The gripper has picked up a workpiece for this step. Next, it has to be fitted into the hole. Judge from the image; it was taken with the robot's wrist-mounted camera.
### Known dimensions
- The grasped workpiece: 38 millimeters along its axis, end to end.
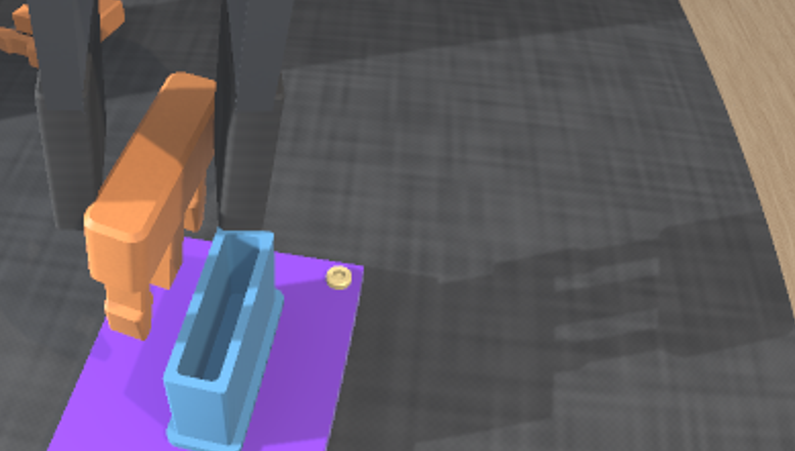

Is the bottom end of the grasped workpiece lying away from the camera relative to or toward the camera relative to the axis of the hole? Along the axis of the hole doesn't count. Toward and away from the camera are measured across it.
away
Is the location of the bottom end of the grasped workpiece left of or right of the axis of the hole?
left
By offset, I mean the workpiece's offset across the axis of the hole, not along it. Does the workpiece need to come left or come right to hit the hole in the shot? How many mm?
Right, 11.8 mm
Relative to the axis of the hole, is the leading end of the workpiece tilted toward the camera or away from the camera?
away
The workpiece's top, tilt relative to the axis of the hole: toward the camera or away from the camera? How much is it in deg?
toward, 5°
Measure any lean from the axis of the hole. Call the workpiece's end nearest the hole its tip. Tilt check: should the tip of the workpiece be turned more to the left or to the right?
right
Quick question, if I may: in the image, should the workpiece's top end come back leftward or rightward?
It should come back 7° leftward.
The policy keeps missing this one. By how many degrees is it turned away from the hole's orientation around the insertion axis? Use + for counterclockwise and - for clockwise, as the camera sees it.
-4°
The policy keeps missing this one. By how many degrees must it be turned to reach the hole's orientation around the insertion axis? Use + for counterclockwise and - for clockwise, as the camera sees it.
4°
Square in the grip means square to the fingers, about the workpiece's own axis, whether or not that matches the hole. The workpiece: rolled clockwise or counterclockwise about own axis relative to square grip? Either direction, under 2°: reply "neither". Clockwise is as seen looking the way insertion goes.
clockwise
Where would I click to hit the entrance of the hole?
(222, 302)
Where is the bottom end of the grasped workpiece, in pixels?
(158, 272)
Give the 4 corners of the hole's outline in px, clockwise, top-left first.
(225, 232), (263, 238), (217, 382), (175, 373)
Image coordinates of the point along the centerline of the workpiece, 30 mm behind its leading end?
(158, 175)
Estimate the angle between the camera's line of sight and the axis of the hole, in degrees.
36°
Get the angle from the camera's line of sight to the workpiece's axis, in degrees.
34°
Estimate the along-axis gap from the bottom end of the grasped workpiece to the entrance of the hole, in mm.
2.5 mm
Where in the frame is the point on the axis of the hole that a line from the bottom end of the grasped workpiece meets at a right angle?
(221, 294)
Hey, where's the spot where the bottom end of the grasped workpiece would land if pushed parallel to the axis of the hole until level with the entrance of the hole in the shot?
(159, 279)
